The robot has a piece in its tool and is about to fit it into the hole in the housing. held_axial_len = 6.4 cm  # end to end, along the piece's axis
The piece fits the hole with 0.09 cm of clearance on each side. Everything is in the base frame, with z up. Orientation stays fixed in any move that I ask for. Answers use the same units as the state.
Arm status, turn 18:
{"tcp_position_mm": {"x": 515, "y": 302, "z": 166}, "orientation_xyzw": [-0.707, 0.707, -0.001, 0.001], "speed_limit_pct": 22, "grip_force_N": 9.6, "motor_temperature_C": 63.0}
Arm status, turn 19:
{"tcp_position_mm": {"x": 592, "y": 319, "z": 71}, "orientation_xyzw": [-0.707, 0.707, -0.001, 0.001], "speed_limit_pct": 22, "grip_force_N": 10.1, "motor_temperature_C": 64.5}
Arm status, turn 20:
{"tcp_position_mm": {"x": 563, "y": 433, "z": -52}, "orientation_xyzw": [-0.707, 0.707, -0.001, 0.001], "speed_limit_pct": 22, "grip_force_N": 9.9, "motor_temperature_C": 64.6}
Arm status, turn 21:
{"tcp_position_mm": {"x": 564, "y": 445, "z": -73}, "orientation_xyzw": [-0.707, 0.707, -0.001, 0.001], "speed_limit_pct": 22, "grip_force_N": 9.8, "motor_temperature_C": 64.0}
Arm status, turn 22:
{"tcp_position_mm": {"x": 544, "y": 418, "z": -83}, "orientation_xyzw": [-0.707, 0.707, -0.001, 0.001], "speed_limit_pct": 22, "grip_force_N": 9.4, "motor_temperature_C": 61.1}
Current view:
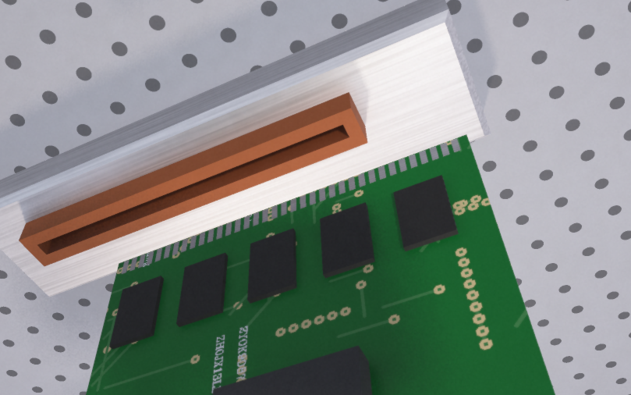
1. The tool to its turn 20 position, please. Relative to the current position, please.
{"x": 19, "y": 15, "z": 31}
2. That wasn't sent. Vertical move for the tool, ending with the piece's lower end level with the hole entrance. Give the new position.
{"x": 544, "y": 418, "z": -98}
